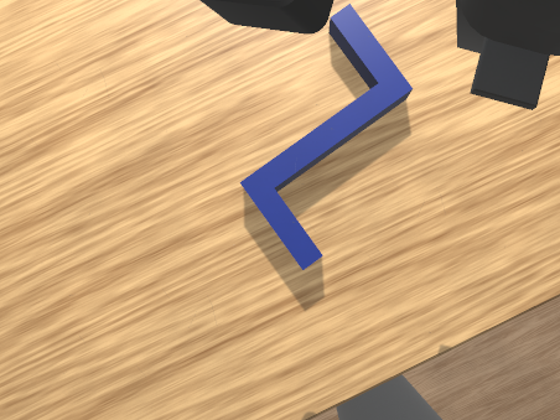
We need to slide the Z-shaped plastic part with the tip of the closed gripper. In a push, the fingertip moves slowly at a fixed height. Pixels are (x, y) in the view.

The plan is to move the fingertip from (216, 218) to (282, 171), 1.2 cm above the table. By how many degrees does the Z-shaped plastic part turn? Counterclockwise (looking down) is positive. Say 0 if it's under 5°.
0
